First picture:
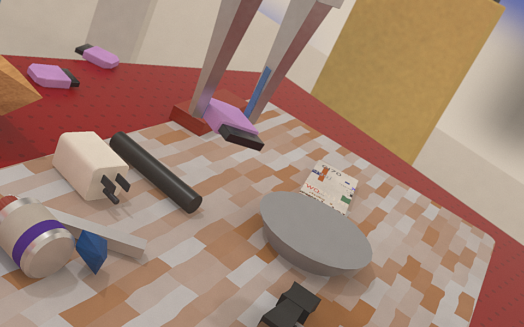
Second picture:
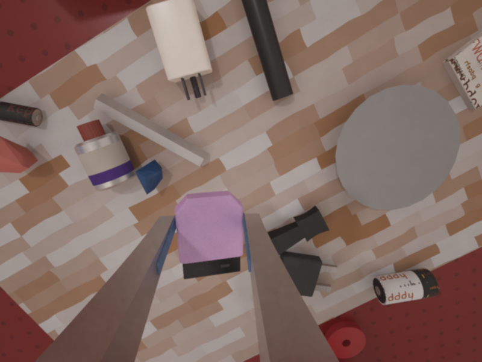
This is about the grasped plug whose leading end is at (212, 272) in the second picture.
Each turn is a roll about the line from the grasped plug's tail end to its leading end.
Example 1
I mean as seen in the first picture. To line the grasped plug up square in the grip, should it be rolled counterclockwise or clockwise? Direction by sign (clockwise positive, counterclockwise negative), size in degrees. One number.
-10

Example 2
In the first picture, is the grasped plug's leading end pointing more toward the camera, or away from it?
toward

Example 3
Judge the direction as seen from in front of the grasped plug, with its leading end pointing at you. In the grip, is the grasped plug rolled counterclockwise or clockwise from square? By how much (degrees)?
10° clockwise

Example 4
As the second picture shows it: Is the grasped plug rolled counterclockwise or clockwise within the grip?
counterclockwise

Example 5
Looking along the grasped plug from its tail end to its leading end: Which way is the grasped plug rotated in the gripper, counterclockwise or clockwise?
counterclockwise
